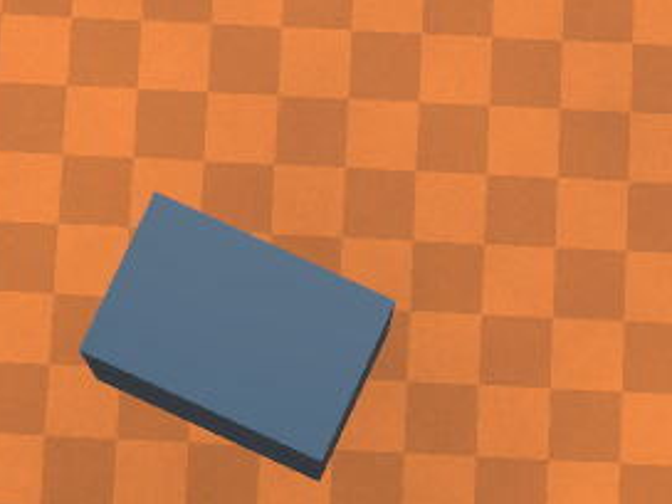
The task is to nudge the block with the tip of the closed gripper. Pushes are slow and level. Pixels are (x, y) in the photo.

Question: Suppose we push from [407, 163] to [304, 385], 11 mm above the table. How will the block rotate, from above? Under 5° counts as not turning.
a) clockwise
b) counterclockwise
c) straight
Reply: a
